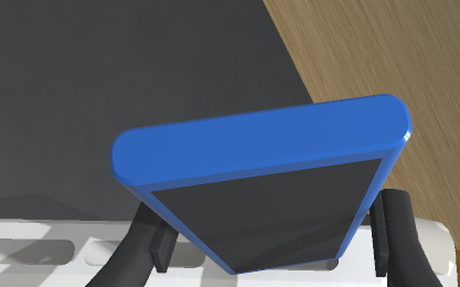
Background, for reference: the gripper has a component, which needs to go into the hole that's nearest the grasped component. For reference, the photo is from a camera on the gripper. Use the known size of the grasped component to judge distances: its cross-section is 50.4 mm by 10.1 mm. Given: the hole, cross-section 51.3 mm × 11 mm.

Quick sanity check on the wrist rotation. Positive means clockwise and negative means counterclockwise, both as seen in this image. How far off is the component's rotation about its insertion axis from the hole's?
-10°
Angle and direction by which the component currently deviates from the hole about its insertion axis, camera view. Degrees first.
10° counterclockwise
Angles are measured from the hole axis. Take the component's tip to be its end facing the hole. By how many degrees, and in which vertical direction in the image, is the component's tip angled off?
6° up
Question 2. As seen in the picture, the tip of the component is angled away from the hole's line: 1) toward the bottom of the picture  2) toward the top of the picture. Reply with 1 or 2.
2
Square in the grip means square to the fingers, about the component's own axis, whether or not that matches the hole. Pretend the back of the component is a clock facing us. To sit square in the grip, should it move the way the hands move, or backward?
It should move the way the hands move, 10°.
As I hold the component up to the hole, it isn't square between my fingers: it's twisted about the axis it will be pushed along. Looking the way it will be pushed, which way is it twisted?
Counterclockwise
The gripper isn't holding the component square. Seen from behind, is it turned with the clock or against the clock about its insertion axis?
It's turned against the clock.
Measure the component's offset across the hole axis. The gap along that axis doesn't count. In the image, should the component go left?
Yes
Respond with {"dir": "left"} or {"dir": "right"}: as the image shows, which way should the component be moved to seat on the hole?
{"dir": "left"}
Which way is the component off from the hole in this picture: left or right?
right
